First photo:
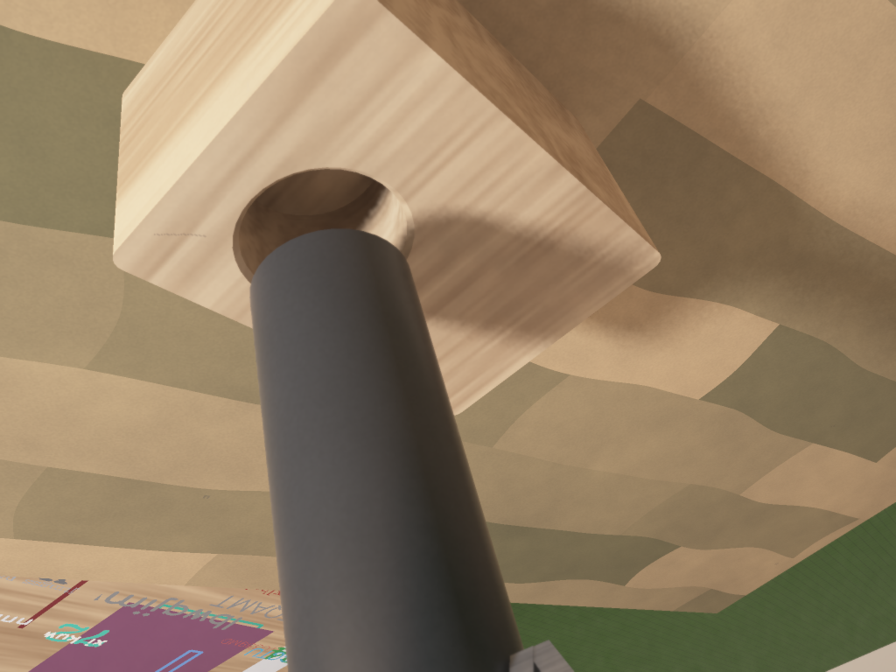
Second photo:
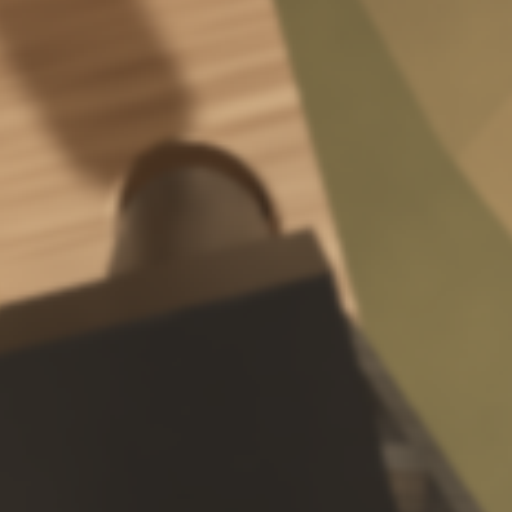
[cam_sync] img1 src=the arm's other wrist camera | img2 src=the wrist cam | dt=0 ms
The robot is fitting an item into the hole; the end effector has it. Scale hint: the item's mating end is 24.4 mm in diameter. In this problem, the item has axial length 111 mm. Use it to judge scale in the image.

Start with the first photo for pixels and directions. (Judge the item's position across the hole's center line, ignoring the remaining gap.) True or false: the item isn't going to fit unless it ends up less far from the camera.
False
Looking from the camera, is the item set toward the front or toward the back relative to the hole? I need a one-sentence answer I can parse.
It is set toward the front.
